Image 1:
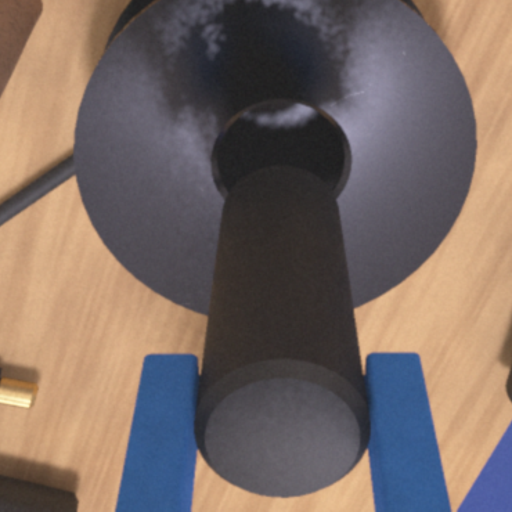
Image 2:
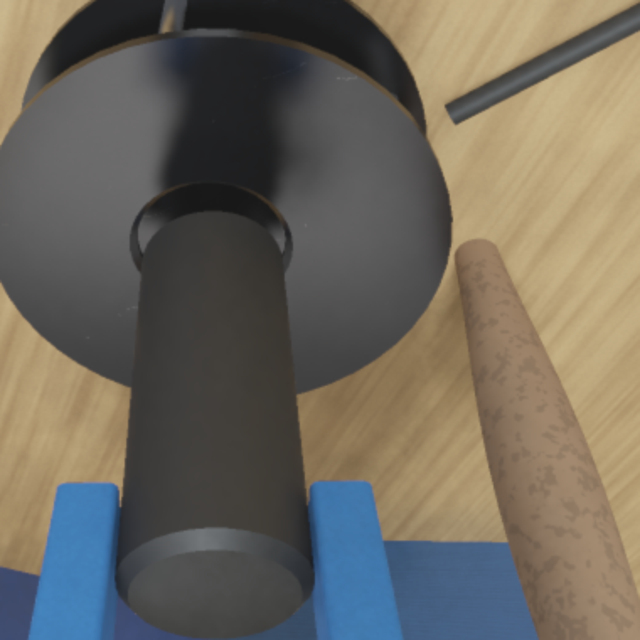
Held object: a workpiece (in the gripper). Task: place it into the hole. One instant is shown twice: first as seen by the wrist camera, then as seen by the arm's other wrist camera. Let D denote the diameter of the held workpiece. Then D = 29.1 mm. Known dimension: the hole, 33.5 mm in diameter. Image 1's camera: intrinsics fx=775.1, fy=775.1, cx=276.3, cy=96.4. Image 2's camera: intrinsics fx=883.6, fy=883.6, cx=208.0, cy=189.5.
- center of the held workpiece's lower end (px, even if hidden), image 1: [280, 214]
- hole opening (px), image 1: [281, 163]
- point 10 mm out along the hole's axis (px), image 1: [283, 182]
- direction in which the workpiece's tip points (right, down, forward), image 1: [0.00, -0.36, 0.93]
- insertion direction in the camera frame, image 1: [-0.05, -0.39, 0.92]
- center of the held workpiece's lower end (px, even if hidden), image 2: [212, 259]
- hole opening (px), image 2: [210, 247]
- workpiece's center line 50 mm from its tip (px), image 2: [214, 465]
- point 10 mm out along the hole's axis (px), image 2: [208, 277]
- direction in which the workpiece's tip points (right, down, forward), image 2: [0.00, -0.61, 0.79]
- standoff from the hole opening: 13 mm
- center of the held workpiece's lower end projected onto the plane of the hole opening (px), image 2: [215, 221]
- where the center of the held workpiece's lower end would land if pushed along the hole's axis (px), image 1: [278, 188]
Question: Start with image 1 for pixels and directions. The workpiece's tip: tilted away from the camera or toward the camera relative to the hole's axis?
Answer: away
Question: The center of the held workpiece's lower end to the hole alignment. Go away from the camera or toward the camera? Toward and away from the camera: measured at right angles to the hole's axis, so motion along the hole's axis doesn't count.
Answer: toward
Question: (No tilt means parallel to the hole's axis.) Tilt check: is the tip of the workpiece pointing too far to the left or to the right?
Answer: right
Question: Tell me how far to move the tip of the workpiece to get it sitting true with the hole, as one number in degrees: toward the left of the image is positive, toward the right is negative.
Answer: 3°
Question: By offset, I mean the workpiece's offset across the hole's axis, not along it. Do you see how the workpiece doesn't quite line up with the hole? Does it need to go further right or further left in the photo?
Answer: It needs to go further right.
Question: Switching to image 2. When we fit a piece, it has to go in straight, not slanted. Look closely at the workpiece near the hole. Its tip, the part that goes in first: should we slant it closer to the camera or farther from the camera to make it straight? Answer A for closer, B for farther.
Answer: B
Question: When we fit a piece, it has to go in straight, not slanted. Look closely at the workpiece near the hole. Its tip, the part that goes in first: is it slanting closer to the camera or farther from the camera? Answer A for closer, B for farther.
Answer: A
